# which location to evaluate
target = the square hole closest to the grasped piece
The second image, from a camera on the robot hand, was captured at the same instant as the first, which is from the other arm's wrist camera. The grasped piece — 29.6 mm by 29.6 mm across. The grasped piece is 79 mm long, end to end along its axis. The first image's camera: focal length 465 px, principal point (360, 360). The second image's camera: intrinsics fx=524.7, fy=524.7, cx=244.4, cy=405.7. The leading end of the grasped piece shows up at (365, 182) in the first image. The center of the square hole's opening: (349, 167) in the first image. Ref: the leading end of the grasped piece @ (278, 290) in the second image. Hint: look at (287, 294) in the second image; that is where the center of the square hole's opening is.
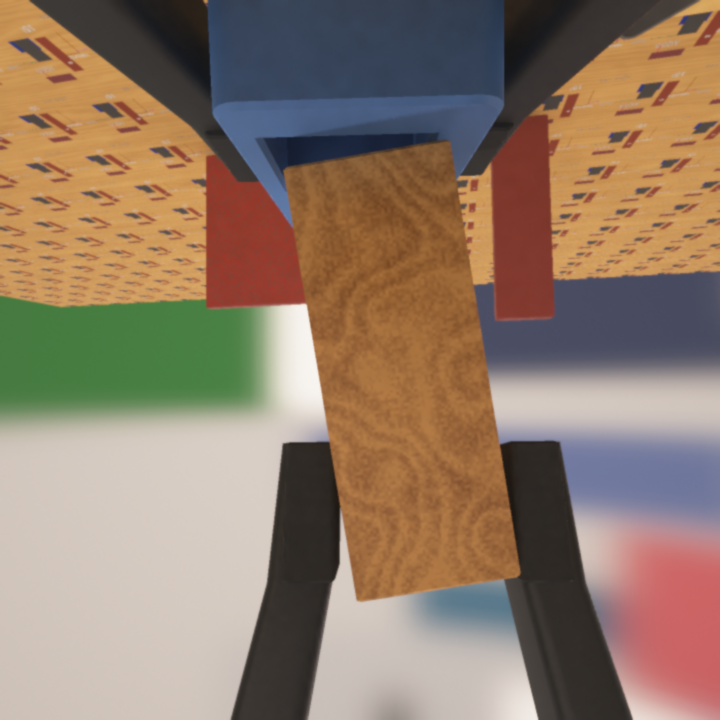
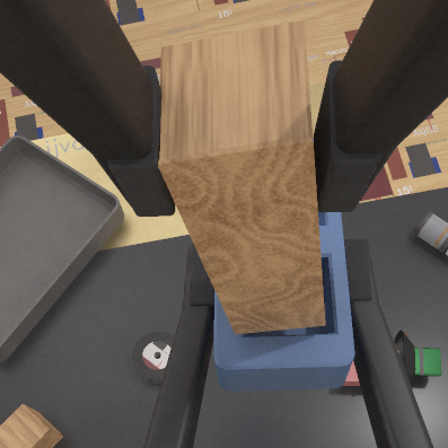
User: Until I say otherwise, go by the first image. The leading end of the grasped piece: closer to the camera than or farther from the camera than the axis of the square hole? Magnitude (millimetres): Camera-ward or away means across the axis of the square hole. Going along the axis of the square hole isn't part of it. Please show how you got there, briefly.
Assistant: The first image: tip at (365, 182), square hole at (349, 167)
The second image: tip at (278, 290), square hole at (287, 294)
Let g be the gap along the axis, d the offset away from the first image's camera, and s the offset to the right in the first image
s ≈ 3.3 mm
In the first image it looks 2.9 mm out along the axis: 0.95 g + 0.32 d - 0.01 s = 2.9
In the second image it looks 0.9 mm out along the axis: 0.53 g + 0.84 d - 0.09 s = 0.9
Solving: g = 3.3 mm, d = -0.7 mm
So: 0.7 mm closer

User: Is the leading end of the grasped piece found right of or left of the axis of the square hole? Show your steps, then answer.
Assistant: Tip at (365, 182), square hole at (349, 167)
Gap along the axis ≈ 3.3 mm
Pushed straight in, it lands at (365, 165)
Its miss has a component of 15.9 px right
Scale that way ≈ 4.83 px/mm
Offset = 15.9 / 4.83 = 3.3 mm
So: right

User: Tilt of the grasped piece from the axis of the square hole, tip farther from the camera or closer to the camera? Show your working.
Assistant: If it were straight, the grasped piece would be seen about 73° from end-on
It's seen about 71° from end-on
Its tail end leans 73 - 71 = 2° closer to the camera, so its tip points farther from the camera
So: farther

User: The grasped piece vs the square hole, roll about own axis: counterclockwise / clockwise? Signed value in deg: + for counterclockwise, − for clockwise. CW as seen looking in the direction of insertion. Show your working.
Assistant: Across its tip, its midline runs from (298, 193) to (433, 170)
Matched to the square hole, that would run from (298, 193) to (433, 170)
So it's rolled about 0°
So: 0

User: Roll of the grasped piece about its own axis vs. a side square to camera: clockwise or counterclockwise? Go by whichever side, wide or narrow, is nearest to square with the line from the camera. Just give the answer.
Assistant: clockwise

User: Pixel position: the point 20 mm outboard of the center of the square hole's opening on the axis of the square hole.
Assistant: (352, 264)

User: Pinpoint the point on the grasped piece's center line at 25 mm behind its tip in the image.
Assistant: (385, 301)

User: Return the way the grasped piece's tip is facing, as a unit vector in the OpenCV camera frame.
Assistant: [-0.17, -0.99, -0.02]

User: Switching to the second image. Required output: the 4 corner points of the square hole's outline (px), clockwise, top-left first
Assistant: (242, 258), (328, 255), (335, 332), (243, 334)

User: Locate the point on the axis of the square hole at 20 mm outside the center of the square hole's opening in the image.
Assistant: (290, 258)

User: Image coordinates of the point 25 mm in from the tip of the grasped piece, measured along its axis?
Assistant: (268, 247)

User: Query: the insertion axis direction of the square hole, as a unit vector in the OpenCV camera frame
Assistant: [0.03, 0.34, 0.94]

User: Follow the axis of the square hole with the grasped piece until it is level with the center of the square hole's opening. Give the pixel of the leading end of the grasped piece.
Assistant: (277, 296)

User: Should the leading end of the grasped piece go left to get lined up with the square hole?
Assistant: no
